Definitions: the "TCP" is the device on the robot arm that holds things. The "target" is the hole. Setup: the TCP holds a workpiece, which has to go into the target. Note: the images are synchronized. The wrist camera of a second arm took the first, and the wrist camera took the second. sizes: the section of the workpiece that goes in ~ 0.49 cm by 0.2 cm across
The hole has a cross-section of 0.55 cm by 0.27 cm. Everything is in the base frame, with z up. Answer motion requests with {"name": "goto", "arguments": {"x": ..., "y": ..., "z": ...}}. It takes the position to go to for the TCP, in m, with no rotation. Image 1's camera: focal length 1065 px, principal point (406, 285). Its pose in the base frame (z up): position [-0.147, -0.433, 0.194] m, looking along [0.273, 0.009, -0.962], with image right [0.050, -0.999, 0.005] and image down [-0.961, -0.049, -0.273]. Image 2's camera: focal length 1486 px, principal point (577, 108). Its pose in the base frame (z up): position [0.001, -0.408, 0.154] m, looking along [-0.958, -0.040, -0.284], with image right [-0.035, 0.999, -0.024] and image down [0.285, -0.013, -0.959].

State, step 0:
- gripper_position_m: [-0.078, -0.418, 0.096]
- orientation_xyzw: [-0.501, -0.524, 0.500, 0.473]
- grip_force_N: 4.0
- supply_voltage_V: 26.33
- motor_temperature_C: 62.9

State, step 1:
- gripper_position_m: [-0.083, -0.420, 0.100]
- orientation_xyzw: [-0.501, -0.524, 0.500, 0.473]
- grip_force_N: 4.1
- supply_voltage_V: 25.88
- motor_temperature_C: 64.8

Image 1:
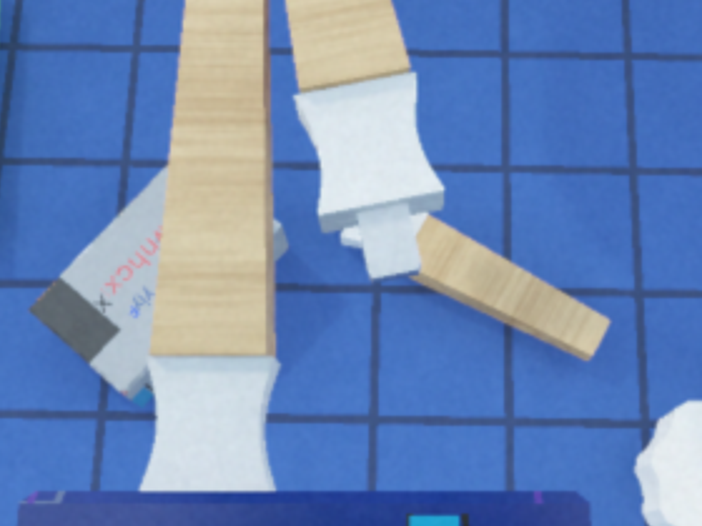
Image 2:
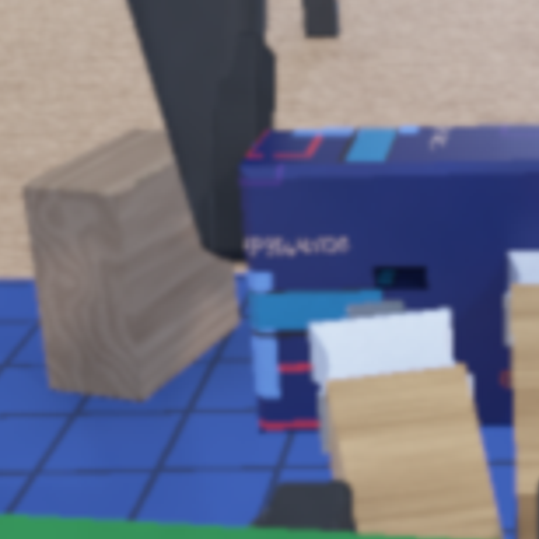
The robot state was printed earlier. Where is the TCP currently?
[-0.083, -0.420, 0.100]

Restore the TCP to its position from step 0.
{"name": "goto", "arguments": {"x": -0.078, "y": -0.418, "z": 0.096}}

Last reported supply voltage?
25.88 V
